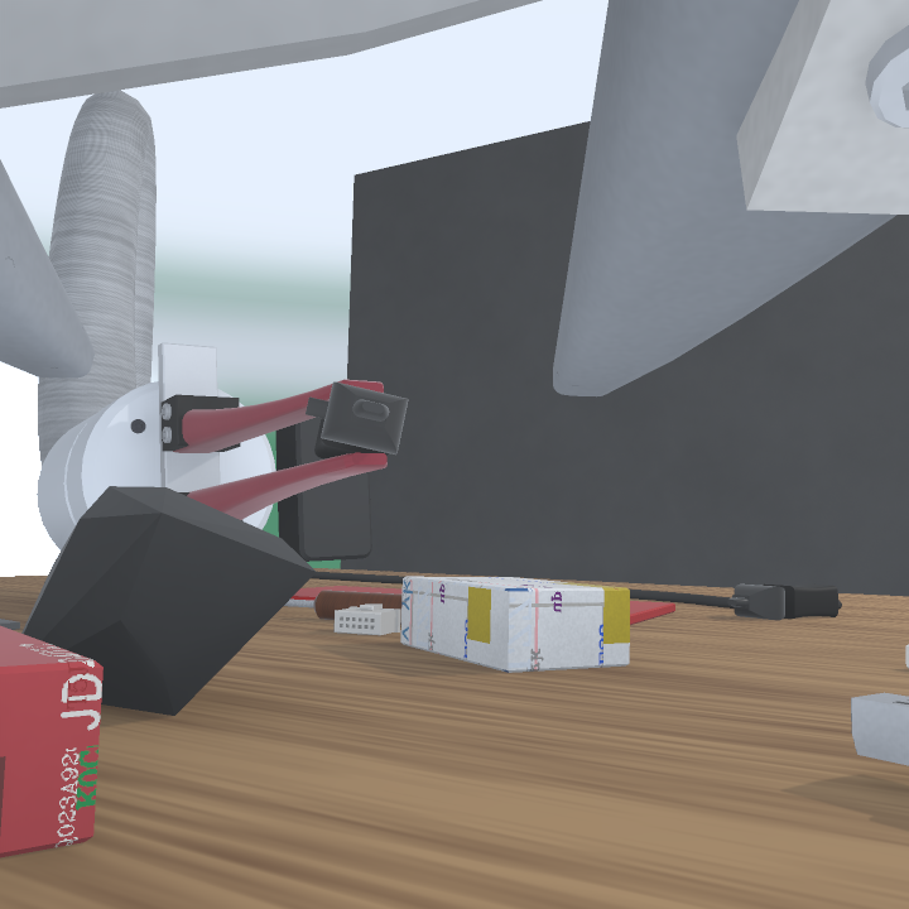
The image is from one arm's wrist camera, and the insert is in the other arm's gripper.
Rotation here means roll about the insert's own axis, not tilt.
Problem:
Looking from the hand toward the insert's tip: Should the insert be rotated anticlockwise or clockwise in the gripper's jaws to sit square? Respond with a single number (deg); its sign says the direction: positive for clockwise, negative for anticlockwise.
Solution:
14
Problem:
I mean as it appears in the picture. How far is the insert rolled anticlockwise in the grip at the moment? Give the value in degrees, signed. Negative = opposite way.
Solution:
-14
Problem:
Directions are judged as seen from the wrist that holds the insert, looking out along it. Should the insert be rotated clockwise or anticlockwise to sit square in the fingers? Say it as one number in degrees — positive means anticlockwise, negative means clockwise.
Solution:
-14
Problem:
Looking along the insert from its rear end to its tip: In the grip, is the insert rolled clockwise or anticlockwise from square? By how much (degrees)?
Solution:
Anticlockwise, 14°
